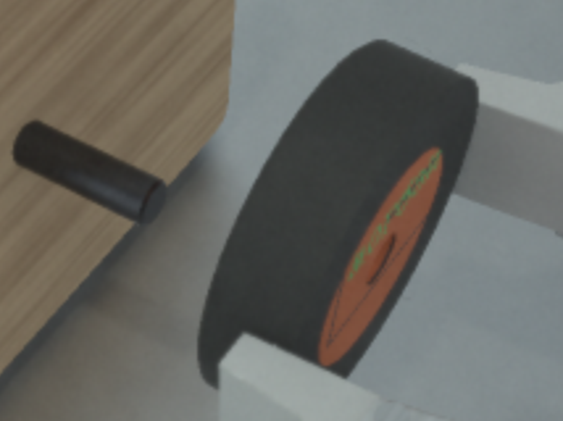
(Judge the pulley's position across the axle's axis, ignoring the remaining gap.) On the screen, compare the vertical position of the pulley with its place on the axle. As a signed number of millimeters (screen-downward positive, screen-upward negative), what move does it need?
+7.4 mm

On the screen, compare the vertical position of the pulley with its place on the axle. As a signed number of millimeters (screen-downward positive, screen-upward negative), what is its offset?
-7.4 mm

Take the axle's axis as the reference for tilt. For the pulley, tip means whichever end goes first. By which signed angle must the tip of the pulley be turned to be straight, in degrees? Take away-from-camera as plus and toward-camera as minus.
+2°

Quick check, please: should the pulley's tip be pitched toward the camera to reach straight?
No

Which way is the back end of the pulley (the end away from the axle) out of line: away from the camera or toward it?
Away from the camera
